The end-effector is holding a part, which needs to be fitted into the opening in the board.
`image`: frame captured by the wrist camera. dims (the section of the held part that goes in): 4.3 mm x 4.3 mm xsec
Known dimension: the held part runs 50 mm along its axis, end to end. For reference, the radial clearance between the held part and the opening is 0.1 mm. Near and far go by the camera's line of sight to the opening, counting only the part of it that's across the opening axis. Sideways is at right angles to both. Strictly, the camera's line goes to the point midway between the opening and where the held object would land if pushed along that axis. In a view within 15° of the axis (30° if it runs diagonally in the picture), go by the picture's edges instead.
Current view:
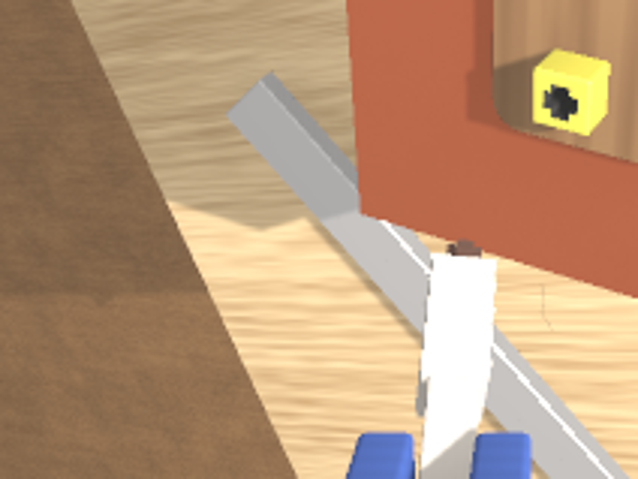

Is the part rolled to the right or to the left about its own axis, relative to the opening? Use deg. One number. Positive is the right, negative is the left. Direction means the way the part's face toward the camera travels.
+9
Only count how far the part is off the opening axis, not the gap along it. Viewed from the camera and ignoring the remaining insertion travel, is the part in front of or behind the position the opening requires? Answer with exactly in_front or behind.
behind
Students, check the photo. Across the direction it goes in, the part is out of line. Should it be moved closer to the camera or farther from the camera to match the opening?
Closer
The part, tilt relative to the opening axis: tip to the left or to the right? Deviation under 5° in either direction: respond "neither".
Left
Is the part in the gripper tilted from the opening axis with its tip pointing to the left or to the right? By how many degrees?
26° left
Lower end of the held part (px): (463,251)
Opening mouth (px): (559,103)
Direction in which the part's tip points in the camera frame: [0.00, -0.70, 0.72]
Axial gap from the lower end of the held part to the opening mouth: 1.4 cm
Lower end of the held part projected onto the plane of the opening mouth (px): (513,195)
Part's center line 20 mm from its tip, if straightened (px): (378,346)
